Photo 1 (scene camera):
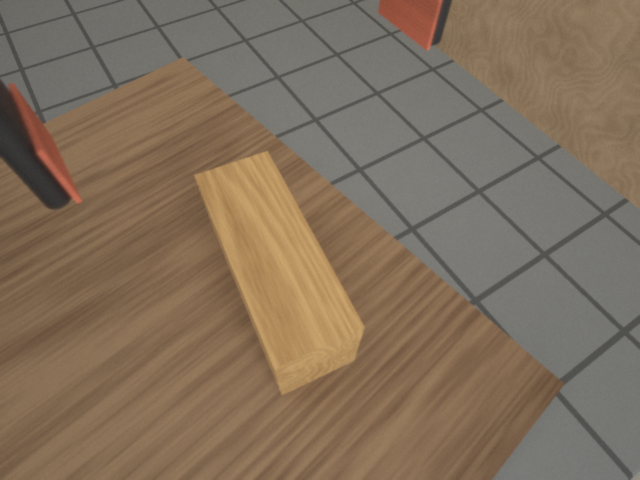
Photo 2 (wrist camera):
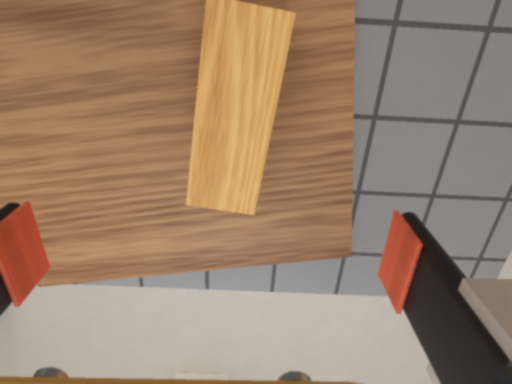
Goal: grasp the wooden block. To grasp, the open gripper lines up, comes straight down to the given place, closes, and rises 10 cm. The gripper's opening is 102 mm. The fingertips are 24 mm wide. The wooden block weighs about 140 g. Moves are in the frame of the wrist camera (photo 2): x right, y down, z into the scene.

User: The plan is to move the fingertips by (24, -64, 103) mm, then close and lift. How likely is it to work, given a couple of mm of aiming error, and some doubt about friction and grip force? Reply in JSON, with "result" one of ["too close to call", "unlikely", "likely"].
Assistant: {"result": "likely"}
